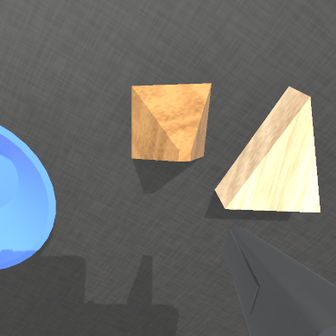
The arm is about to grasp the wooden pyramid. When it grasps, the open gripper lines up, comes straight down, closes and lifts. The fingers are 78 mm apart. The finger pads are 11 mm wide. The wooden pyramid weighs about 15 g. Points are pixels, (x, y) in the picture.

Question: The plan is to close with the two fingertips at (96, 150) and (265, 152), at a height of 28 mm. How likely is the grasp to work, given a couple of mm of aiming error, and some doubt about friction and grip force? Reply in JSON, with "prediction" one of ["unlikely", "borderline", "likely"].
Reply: {"prediction": "likely"}
